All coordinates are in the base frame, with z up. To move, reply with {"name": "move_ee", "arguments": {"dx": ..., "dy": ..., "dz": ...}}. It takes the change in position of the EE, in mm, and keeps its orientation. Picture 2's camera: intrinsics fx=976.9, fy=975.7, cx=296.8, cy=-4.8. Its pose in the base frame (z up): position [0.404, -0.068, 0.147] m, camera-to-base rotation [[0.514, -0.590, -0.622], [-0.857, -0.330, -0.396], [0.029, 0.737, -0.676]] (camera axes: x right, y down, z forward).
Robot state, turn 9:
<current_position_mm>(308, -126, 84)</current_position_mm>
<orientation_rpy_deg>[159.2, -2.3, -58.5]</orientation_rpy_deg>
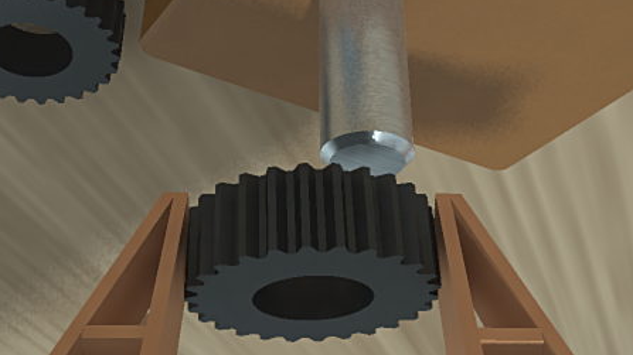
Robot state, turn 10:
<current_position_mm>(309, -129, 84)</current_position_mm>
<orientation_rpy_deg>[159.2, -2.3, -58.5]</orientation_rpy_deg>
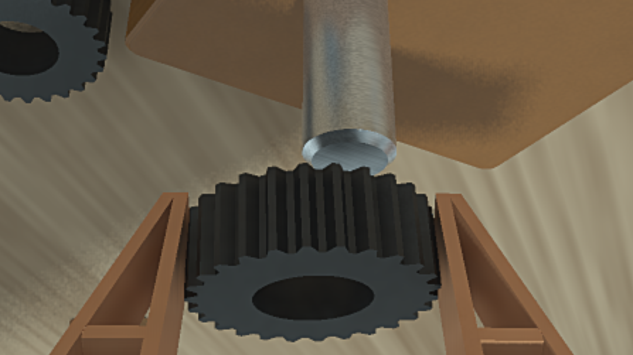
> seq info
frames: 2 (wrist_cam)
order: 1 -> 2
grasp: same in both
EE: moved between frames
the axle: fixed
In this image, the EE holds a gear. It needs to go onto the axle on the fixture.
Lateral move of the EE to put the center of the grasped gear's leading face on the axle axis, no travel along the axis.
{"name": "move_ee", "arguments": {"dx": 2, "dy": -5, "dz": 0}}
